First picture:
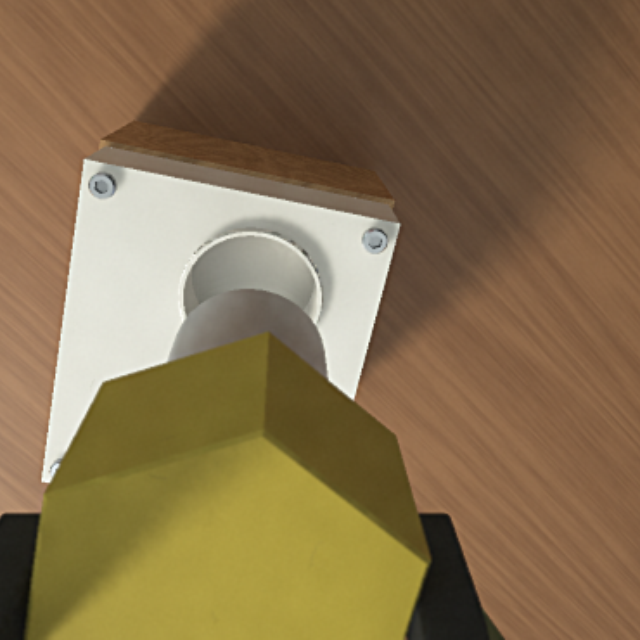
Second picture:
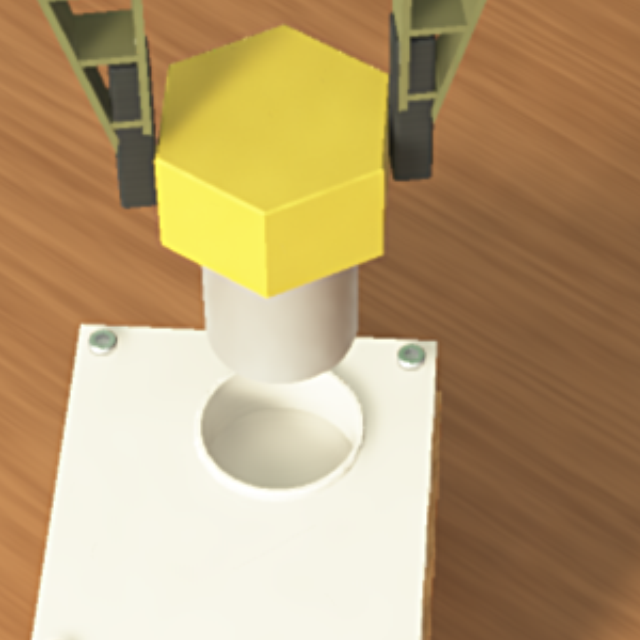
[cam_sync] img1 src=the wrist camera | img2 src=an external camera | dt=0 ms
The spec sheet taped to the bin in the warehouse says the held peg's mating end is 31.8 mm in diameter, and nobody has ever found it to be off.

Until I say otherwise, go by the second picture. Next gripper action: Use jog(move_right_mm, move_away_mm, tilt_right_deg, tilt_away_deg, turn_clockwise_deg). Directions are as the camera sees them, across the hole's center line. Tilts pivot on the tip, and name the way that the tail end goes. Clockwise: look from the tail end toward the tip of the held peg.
jog(-1.2, -0.6, 0, 0, 0)
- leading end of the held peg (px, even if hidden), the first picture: (249, 356)
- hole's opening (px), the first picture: (250, 300)
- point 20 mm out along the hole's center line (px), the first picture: (246, 333)
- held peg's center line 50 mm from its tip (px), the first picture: (231, 520)
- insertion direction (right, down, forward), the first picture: [-0.02, -0.27, 0.96]
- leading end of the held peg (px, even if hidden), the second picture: (282, 330)
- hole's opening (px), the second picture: (279, 425)
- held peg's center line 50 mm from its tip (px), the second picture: (276, 172)
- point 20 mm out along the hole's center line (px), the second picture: (277, 369)
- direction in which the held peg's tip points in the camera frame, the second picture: [-0.03, 0.64, 0.77]
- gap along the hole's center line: 32.5 mm
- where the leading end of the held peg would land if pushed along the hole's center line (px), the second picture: (284, 422)
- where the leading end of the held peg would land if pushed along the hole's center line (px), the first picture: (255, 298)
